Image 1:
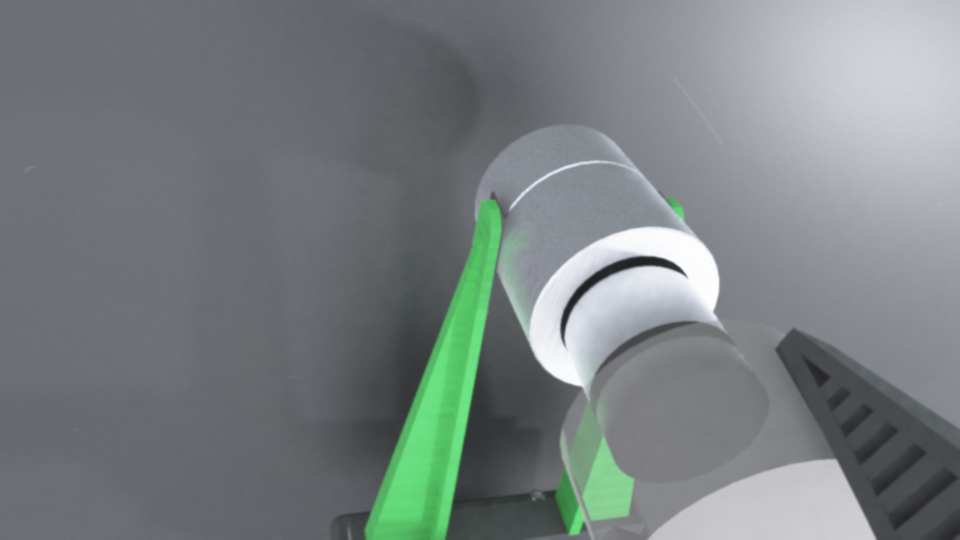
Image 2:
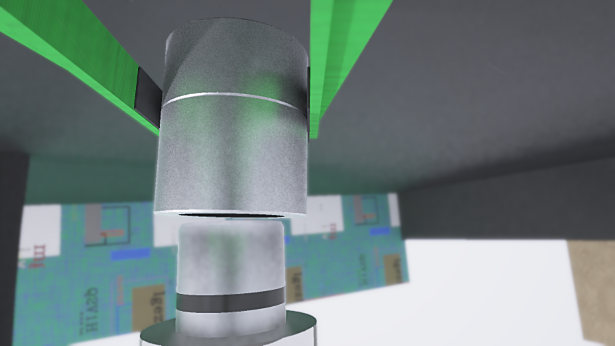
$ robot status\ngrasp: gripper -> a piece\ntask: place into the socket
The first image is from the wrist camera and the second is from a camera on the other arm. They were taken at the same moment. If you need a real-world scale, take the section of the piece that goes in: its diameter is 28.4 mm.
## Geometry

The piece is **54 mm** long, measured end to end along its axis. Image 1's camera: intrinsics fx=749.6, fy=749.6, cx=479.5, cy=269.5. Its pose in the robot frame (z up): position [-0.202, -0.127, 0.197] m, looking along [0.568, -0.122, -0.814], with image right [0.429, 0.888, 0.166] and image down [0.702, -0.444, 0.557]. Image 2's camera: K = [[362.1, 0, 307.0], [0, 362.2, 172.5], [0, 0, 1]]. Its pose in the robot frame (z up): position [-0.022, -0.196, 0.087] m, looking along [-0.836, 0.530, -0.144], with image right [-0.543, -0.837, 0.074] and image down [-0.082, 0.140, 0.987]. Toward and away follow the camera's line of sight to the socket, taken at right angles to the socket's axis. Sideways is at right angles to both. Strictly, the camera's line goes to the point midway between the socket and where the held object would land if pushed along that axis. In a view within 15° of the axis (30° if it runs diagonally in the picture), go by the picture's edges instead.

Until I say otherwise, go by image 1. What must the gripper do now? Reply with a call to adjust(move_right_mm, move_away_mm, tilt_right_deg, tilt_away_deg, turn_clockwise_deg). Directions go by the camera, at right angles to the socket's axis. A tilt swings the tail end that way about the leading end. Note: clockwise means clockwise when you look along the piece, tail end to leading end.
adjust(0.0, 0.0, 3, 0, 0)
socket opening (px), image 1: (626, 313)
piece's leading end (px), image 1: (630, 320)
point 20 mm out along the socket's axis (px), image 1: (669, 381)
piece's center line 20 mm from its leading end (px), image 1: (669, 391)
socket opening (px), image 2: (233, 215)
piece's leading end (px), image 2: (232, 223)
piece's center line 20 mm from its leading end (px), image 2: (232, 298)
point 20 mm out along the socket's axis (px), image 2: (229, 290)
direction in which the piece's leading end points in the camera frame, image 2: [-0.04, -0.98, 0.19]
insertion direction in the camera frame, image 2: [0.01, -0.99, 0.16]
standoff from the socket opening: 2 mm
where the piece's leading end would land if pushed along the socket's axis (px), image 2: (233, 215)
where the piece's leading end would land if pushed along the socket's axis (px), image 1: (626, 313)
